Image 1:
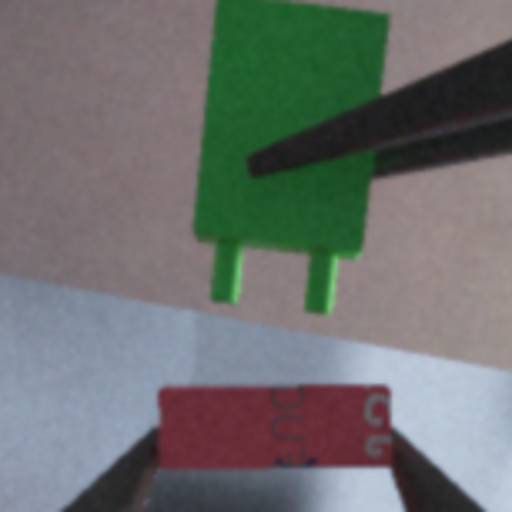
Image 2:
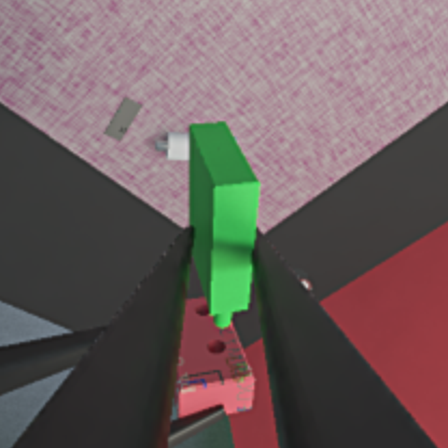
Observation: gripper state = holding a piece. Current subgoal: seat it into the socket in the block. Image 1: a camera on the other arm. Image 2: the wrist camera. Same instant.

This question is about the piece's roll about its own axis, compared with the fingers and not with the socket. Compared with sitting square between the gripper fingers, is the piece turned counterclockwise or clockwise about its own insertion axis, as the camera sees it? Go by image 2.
Counterclockwise

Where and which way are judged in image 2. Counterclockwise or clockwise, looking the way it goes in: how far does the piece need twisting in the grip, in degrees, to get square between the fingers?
clockwise, 14 degrees

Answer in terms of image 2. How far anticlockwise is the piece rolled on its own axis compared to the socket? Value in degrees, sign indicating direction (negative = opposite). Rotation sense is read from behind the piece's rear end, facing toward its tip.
-1

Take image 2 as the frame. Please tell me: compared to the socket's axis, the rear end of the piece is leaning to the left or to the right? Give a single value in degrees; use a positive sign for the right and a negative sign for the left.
-1

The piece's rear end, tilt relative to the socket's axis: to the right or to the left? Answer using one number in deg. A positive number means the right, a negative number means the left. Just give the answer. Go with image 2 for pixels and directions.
-1

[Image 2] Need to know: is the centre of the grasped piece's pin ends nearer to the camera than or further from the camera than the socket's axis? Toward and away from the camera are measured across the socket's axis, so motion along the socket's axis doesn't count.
nearer

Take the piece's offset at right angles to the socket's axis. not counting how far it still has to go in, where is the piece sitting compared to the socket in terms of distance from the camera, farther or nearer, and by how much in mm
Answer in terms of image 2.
nearer, 3.6 mm

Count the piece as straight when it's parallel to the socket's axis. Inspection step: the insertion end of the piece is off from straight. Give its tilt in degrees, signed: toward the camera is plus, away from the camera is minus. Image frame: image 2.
-7°

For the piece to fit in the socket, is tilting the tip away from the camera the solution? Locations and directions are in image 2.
No

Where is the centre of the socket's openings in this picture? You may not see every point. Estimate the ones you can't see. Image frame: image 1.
(253, 386)

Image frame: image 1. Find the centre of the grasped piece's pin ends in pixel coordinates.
(270, 308)

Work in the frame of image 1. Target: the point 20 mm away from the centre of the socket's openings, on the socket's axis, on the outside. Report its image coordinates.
(252, 291)

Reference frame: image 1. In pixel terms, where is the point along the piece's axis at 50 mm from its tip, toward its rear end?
(296, 67)

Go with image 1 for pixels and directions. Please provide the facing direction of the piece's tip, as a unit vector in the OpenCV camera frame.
[-0.11, 0.99, 0.07]

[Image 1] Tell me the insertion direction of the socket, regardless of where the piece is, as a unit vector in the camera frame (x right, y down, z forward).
[0.01, 1.00, 0.02]

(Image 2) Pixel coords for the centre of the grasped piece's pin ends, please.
(214, 299)

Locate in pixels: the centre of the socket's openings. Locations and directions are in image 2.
(209, 327)

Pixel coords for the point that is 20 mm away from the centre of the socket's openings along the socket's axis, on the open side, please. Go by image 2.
(211, 285)

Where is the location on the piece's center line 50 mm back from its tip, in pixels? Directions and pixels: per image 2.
(219, 181)

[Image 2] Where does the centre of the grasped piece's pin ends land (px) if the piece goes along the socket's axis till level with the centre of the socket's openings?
(213, 334)

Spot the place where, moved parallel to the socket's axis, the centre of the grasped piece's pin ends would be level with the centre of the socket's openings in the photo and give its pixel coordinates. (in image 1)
(271, 385)

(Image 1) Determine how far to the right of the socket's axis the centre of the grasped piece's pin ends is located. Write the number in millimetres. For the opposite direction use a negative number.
3.8

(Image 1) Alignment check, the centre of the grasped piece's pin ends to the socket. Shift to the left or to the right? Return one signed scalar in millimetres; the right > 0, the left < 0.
-3.8
